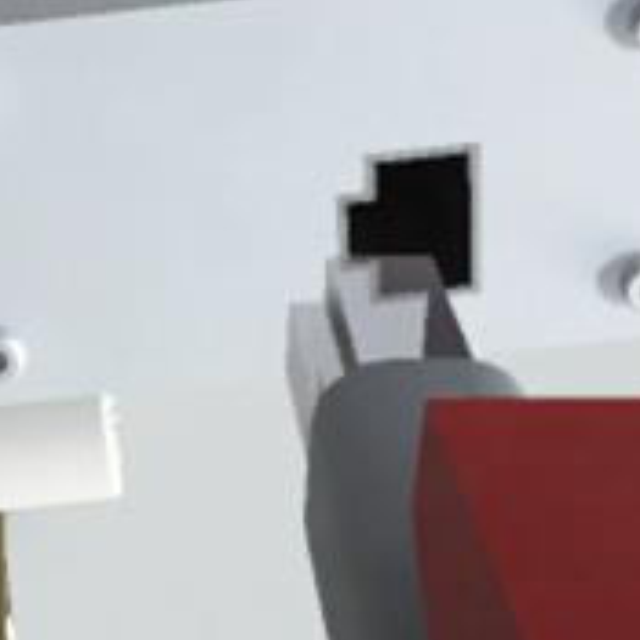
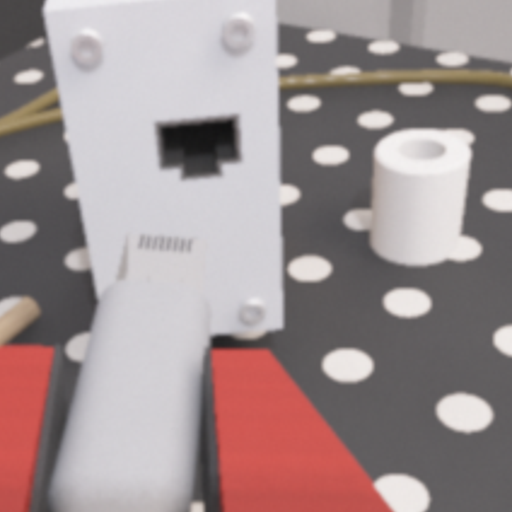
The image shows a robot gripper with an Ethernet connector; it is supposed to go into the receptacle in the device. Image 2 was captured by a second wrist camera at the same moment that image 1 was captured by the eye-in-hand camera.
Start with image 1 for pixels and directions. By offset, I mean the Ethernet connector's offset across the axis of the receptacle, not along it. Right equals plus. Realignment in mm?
5.7 mm
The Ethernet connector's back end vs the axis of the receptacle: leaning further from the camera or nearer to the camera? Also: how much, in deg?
6° nearer
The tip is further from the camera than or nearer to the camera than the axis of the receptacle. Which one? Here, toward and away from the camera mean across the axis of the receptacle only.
nearer
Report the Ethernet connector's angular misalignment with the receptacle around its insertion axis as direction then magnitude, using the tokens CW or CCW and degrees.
CW 7
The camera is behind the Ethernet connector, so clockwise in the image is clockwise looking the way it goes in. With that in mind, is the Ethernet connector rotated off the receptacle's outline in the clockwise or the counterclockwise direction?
It's rotated off in the clockwise direction.
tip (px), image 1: (371, 333)
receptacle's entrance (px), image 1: (423, 225)
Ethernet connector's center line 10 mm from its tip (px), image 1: (399, 418)
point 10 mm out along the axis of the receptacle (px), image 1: (450, 301)
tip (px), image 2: (166, 254)
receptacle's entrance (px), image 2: (198, 142)
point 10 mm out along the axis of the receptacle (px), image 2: (200, 172)
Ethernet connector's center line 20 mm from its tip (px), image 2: (151, 339)
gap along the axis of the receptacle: 2.06 cm
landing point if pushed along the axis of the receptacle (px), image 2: (166, 185)
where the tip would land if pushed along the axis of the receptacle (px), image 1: (325, 169)
